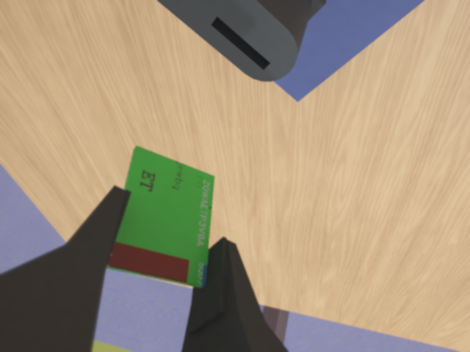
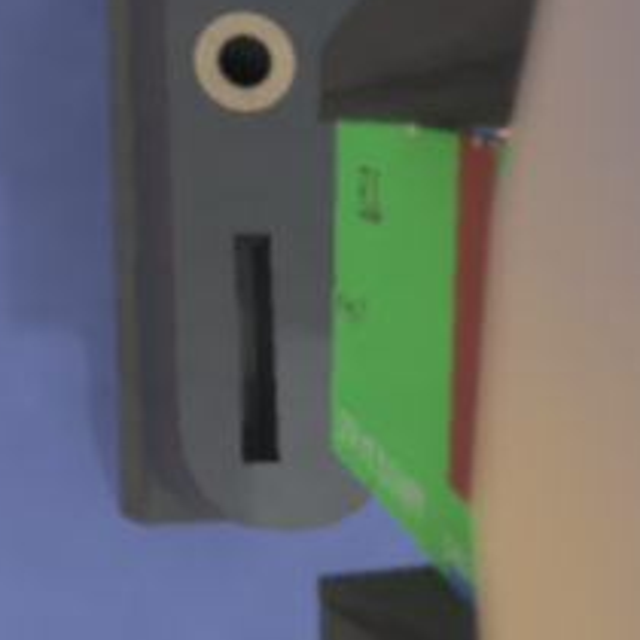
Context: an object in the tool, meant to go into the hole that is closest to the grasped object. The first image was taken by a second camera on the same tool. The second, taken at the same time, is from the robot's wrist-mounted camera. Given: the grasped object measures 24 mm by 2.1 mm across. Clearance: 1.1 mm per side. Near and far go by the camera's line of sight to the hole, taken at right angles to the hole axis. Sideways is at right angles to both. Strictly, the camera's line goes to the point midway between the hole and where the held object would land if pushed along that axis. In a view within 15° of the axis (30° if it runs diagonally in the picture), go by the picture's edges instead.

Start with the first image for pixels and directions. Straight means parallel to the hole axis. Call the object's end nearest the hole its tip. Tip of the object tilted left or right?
Left
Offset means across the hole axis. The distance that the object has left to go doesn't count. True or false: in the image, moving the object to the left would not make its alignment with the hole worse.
False
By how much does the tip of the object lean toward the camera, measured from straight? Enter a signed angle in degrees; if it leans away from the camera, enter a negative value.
2.9°
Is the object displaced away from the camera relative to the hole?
Yes
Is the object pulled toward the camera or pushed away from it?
pushed
